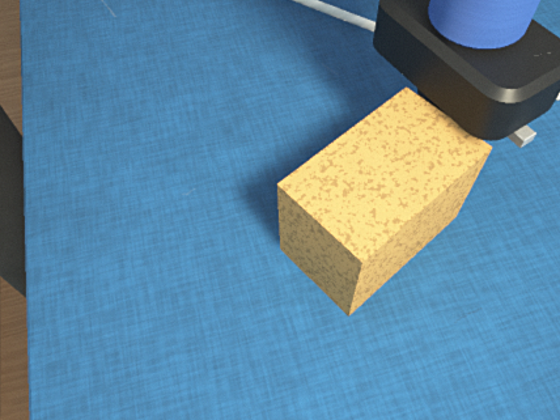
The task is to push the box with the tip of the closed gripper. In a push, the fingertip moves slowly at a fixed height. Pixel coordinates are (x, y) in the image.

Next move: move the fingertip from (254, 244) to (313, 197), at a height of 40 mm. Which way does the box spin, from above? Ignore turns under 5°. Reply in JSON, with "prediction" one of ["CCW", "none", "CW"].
{"prediction": "CW"}
